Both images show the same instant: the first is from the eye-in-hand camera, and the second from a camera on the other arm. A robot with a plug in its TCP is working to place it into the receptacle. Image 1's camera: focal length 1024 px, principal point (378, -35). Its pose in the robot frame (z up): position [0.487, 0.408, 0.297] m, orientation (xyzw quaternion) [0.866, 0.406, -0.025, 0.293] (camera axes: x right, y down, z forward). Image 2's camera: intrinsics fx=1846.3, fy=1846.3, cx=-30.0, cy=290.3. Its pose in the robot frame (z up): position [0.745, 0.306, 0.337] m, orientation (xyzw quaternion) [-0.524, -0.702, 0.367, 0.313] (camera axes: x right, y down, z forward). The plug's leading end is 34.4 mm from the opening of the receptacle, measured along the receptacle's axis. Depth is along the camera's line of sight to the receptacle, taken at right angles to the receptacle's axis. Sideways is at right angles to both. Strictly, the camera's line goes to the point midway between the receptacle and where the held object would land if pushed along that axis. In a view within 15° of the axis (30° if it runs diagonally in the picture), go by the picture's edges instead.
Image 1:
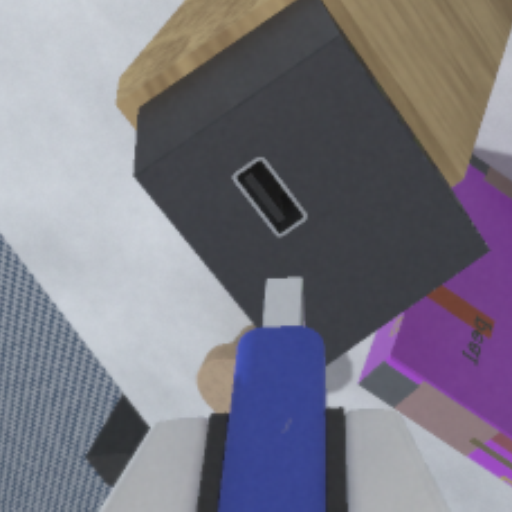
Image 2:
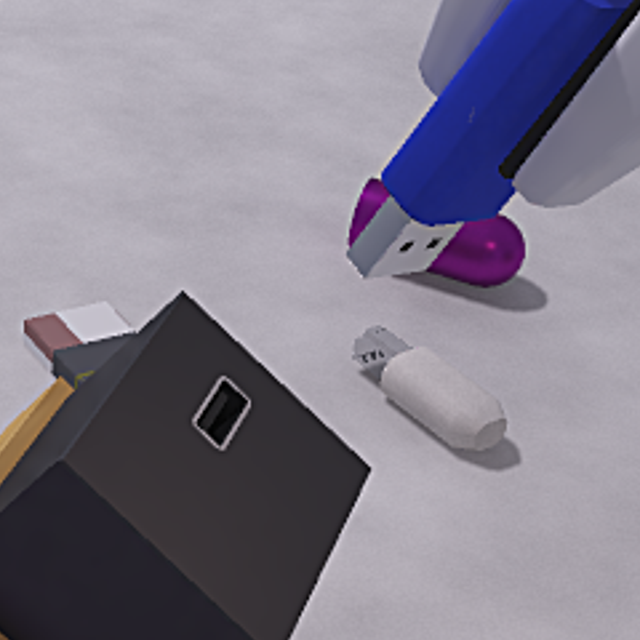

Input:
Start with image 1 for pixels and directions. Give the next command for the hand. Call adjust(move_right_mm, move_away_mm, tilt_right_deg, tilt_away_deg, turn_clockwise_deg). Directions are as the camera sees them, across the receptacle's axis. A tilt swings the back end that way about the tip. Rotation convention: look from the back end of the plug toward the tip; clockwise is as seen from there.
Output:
adjust(1.3, 0.2, 9, -4, -31)
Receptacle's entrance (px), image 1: (270, 197)
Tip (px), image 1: (286, 318)
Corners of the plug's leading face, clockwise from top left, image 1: (265, 277), (302, 275), (306, 357), (270, 359)
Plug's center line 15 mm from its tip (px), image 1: (282, 405)
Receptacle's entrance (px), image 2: (222, 412)
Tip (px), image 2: (385, 263)
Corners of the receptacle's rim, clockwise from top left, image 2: (224, 378), (248, 401), (220, 447), (194, 423)
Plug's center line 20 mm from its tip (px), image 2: (474, 150)
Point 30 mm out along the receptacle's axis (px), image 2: (366, 291)
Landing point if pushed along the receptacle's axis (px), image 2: (218, 404)
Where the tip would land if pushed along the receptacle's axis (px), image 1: (261, 197)
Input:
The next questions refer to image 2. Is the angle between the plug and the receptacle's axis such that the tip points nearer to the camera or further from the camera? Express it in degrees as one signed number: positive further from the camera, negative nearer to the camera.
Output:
2
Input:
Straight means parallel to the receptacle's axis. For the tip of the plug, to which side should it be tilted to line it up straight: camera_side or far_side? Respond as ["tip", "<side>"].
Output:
["tip", "camera_side"]
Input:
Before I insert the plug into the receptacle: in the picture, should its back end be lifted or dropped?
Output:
Dropped
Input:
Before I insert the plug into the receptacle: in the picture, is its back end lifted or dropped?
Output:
Lifted
